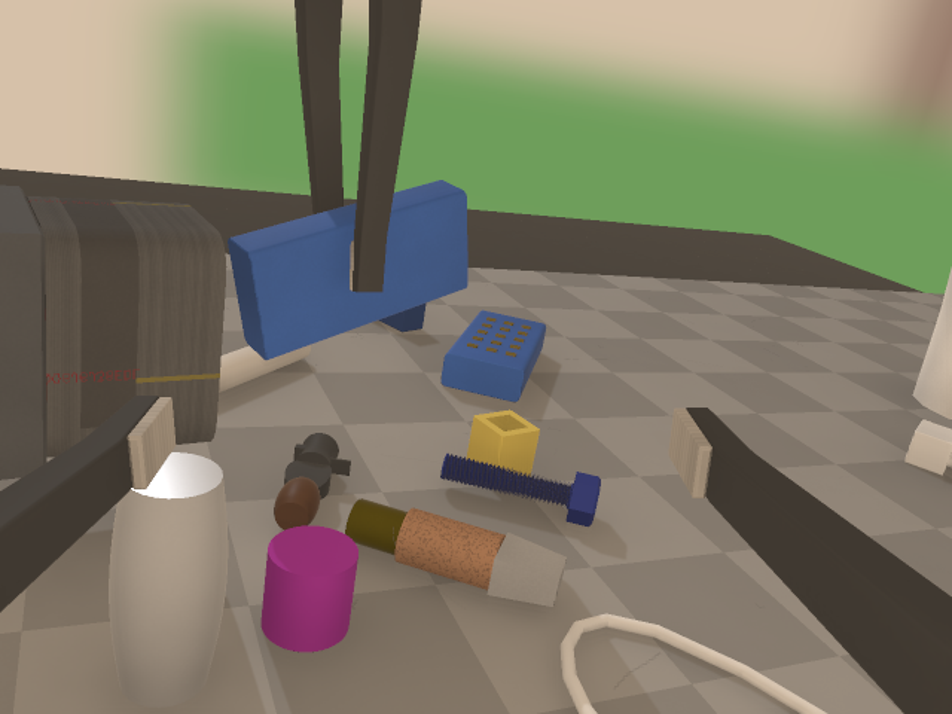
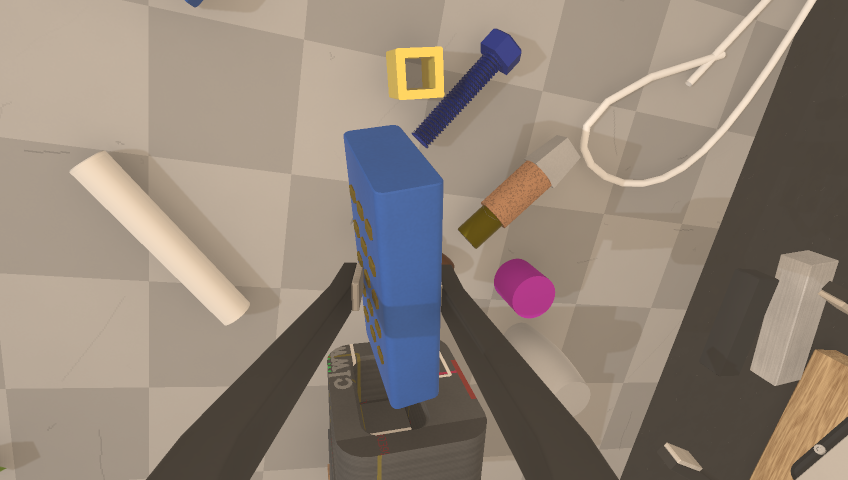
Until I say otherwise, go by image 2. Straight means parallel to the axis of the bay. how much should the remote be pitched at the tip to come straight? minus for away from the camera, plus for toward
+16°
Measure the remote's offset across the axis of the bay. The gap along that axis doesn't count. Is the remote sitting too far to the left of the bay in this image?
No
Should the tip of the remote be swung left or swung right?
It should be swung left.
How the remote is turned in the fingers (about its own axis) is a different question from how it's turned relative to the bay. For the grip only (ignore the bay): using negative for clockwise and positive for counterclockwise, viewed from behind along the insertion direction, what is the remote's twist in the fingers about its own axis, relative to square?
18°
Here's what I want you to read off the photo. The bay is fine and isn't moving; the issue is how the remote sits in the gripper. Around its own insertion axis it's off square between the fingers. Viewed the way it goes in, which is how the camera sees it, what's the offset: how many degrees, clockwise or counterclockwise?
18 degrees counterclockwise
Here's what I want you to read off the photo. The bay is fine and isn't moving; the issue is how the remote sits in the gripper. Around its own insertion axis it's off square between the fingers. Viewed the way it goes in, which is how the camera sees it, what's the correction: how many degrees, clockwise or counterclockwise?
18 degrees clockwise
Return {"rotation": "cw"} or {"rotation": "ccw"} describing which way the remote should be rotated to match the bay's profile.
{"rotation": "cw"}
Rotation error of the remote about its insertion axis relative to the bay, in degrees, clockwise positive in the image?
-5
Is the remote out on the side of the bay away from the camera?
No
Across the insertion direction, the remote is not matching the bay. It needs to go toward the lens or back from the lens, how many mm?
Back from the lens, 4 mm.
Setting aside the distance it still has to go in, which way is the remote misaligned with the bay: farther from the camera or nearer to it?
Nearer
